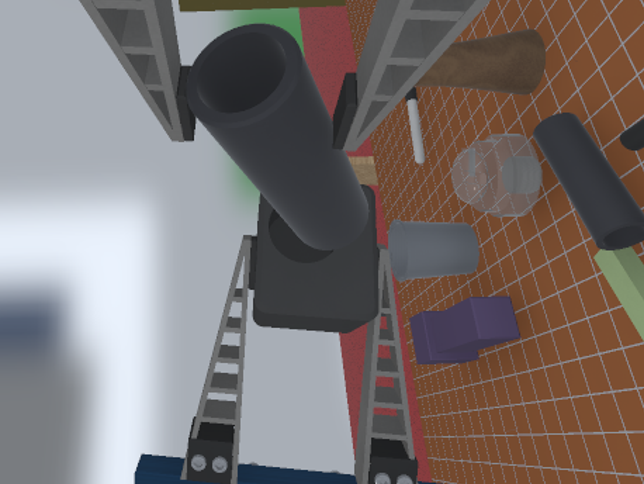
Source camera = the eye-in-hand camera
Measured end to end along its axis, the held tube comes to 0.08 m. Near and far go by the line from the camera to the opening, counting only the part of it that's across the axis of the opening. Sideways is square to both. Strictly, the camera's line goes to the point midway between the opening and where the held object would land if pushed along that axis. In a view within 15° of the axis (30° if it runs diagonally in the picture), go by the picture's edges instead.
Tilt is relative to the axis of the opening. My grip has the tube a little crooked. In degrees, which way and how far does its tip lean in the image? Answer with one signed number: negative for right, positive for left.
-20.6°
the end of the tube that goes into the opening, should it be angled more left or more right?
left
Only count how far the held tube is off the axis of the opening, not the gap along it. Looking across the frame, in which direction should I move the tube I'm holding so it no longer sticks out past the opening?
To the left.
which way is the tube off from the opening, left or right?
right
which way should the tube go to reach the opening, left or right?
left
